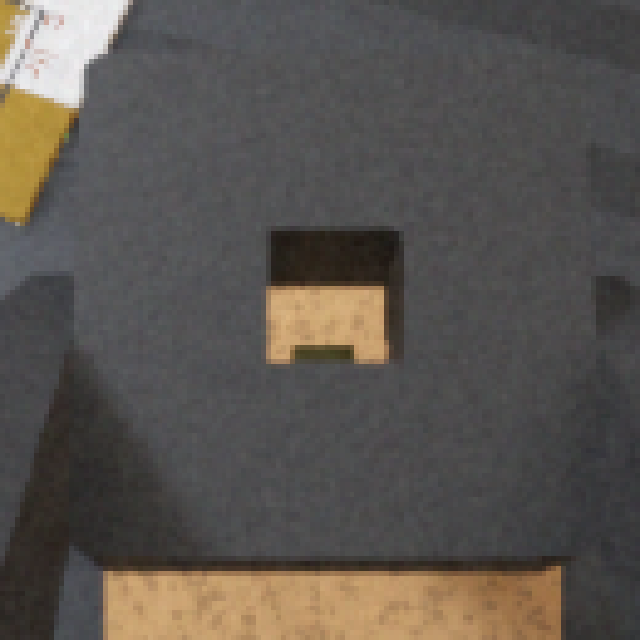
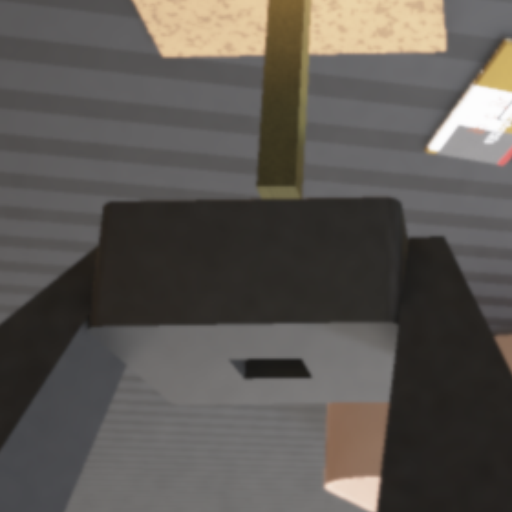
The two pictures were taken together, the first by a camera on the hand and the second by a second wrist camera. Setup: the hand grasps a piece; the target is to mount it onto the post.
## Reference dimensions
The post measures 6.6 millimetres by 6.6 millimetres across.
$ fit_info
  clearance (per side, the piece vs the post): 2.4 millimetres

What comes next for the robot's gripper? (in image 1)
It's lined up and straight, so slide it straight on.
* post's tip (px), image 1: (324, 374)
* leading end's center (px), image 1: (326, 344)
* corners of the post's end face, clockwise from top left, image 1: (292, 343), (355, 343), (356, 406), (292, 406)
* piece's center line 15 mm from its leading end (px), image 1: (333, 307)
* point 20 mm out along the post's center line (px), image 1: (332, 330)
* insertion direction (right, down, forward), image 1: [0.03, 0.19, 0.98]
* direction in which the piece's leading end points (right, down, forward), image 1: [0.03, 0.18, 0.98]
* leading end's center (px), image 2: (278, 255)
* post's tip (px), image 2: (279, 195)
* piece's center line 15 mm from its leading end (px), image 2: (273, 341)
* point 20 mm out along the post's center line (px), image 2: (273, 305)
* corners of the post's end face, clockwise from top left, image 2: (256, 186), (295, 186), (302, 203), (264, 203)
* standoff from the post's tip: 10.9 mm
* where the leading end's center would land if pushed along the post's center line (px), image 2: (281, 197)
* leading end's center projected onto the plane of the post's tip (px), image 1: (322, 367)
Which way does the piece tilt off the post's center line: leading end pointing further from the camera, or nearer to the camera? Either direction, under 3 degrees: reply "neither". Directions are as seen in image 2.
neither
